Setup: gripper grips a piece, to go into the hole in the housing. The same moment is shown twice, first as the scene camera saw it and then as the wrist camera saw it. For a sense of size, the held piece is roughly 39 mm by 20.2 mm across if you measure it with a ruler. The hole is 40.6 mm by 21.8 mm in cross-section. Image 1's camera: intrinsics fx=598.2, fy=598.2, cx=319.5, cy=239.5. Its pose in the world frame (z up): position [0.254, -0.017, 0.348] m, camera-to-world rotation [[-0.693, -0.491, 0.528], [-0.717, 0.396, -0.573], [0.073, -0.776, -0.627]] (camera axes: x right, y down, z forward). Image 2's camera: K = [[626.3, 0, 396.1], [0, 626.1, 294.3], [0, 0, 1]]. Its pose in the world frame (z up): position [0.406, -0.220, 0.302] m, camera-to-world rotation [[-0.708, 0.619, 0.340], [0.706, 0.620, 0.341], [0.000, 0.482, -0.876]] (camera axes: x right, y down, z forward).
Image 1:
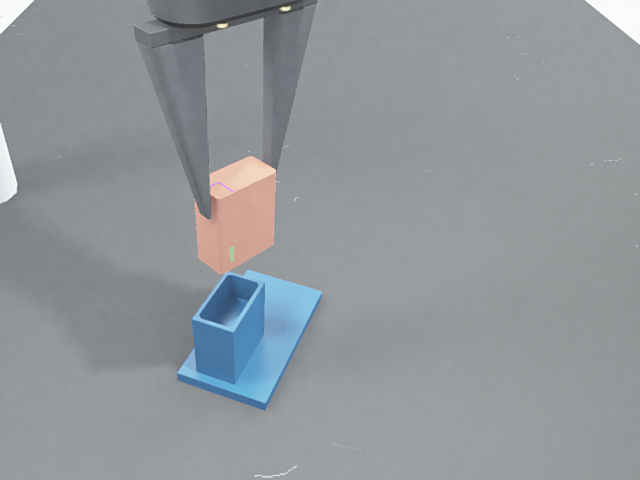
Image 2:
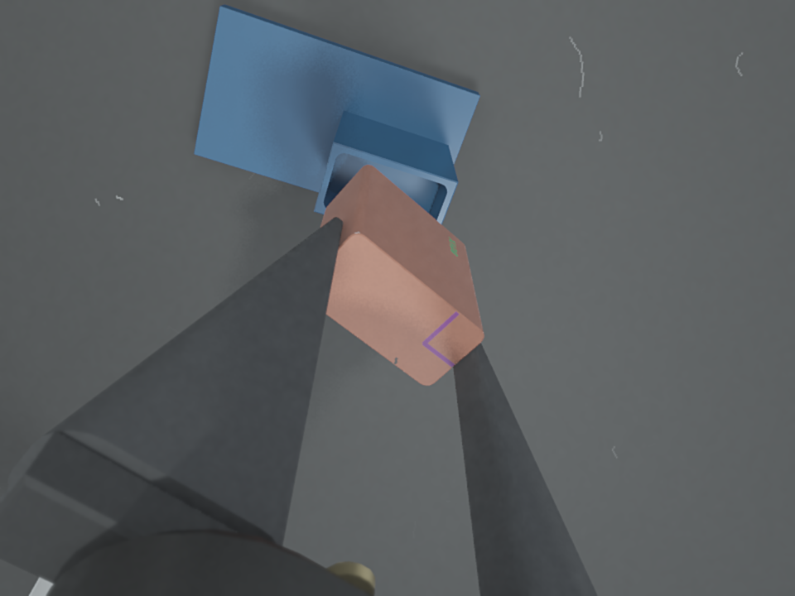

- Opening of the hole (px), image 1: (229, 299)
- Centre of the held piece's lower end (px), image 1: (236, 250)
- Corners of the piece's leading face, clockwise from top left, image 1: (196, 257), (250, 227), (275, 244), (221, 275)
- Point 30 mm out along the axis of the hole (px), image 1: (228, 261)
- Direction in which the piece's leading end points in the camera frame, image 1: [-0.07, 0.78, 0.62]
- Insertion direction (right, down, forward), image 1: [-0.07, 0.78, 0.63]
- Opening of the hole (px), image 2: (385, 197)
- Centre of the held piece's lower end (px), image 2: (396, 230)
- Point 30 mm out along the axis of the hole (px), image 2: (383, 230)
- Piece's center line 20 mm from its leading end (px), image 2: (395, 260)
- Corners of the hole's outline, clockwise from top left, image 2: (337, 150), (450, 186), (429, 240), (321, 208)
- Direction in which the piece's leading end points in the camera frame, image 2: [0.01, -0.48, 0.88]
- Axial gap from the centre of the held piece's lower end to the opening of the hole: 42.1 mm
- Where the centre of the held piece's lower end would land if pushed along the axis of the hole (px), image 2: (396, 183)
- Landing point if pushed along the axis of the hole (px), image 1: (237, 304)
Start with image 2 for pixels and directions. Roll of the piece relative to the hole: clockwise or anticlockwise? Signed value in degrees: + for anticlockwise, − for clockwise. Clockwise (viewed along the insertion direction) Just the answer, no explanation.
-24
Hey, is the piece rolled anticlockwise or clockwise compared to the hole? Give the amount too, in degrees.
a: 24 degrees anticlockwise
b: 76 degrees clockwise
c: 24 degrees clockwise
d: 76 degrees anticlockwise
c
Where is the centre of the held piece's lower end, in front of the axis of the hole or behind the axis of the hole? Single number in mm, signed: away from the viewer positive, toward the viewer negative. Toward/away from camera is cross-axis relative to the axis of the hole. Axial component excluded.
-5.4
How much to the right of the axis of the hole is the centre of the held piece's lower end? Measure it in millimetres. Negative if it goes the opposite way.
3.8
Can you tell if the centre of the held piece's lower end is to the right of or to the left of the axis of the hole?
Right
